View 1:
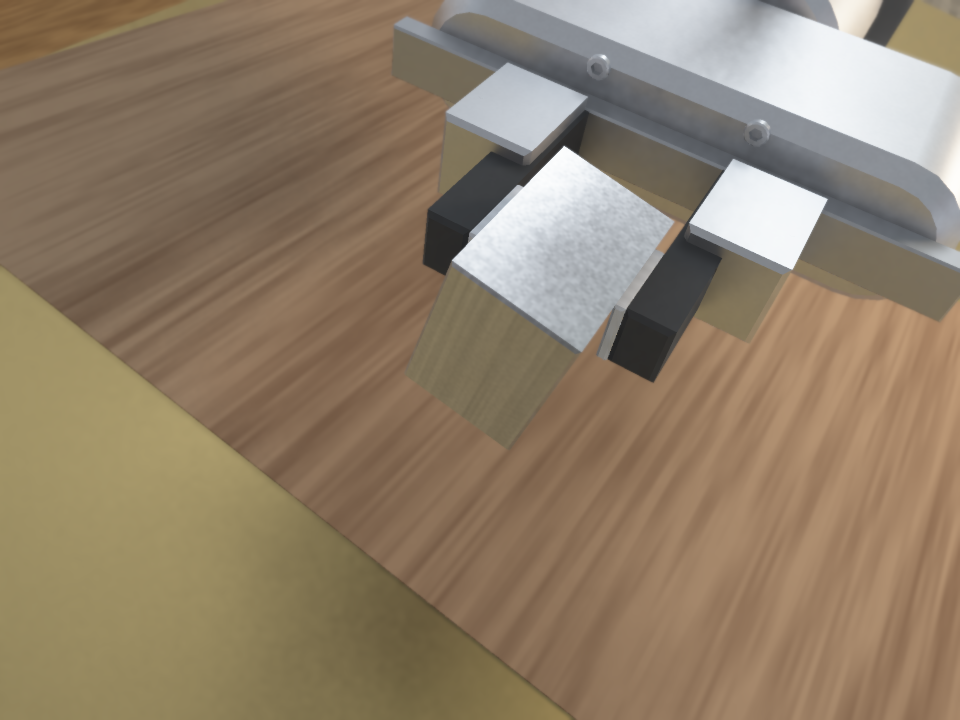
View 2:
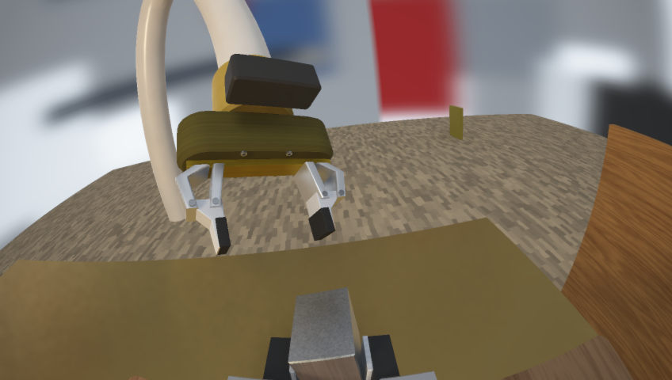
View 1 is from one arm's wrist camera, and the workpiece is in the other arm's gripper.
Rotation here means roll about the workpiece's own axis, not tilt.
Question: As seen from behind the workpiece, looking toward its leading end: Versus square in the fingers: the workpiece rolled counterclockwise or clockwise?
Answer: counterclockwise
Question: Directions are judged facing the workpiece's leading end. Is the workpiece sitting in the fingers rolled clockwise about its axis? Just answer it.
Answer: yes
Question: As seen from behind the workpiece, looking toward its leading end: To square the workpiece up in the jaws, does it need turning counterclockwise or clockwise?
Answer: clockwise
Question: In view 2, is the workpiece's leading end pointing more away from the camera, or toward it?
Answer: away
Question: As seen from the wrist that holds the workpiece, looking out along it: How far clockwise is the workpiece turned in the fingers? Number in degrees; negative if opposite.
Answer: -12
